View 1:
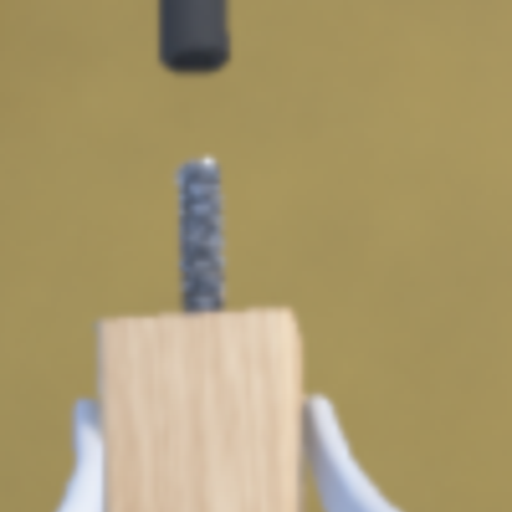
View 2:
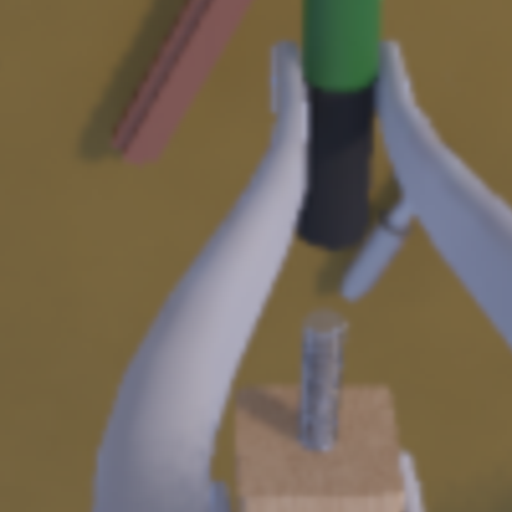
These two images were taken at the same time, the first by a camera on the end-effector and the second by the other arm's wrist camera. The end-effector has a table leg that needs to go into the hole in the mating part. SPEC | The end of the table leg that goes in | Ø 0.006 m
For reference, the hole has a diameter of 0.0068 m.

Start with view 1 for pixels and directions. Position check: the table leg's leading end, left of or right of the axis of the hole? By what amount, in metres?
0.0000 m
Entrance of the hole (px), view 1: [195, 62]
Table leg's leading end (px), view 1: [198, 167]
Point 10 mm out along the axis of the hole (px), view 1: [197, 129]
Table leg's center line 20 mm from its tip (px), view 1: [203, 312]
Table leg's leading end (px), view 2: [325, 321]
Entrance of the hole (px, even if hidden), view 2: [330, 230]
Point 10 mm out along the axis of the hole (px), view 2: [326, 289]
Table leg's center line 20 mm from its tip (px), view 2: [318, 424]
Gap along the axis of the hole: 0.0156 m
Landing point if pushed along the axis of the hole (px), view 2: [330, 231]
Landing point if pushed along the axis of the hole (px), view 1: [195, 61]
